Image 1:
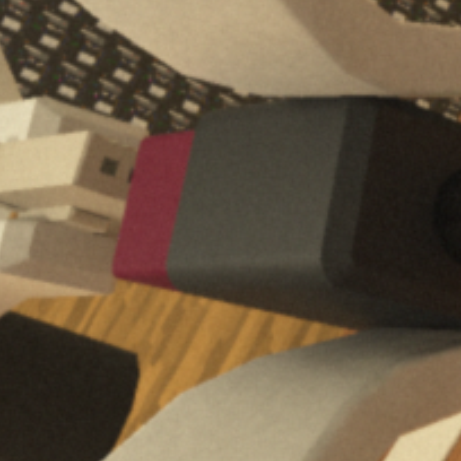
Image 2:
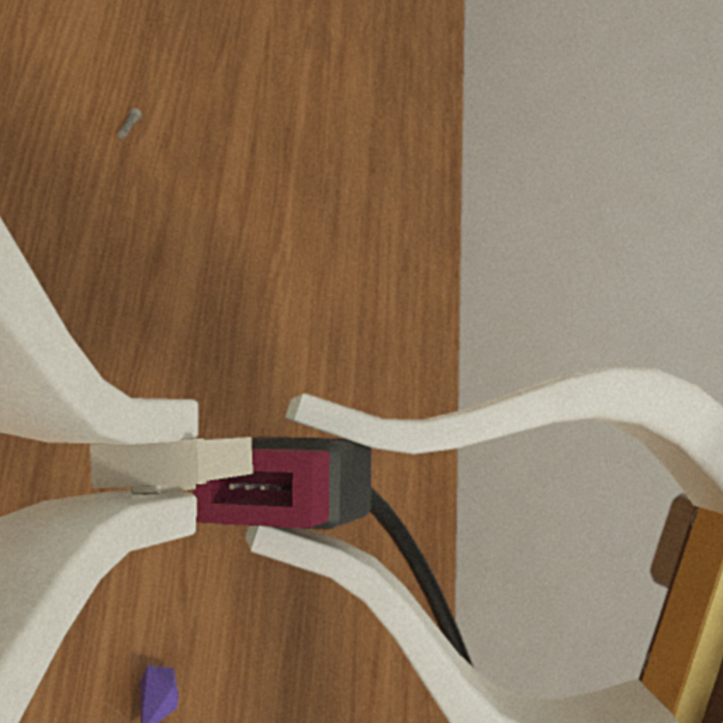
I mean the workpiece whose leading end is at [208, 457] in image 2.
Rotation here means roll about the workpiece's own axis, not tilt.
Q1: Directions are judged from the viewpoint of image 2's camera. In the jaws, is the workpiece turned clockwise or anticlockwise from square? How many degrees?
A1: Anticlockwise, 4°

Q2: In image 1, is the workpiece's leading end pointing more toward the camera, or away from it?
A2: Toward

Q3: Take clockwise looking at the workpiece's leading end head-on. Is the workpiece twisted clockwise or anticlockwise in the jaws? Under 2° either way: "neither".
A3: Clockwise

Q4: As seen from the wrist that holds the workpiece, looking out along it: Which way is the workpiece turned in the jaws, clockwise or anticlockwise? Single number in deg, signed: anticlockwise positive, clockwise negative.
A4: 4

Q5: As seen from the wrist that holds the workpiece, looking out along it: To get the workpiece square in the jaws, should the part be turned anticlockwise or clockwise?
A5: Clockwise
